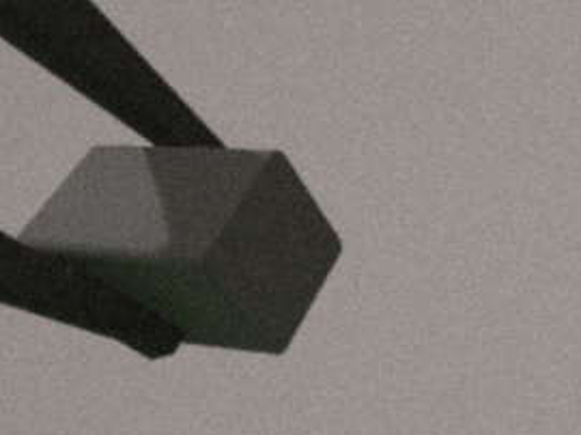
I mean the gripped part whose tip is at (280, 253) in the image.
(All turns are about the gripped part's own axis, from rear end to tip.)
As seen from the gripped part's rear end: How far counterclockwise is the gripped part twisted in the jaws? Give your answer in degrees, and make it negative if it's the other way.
5
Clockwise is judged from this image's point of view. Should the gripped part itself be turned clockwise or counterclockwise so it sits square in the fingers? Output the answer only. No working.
Counterclockwise
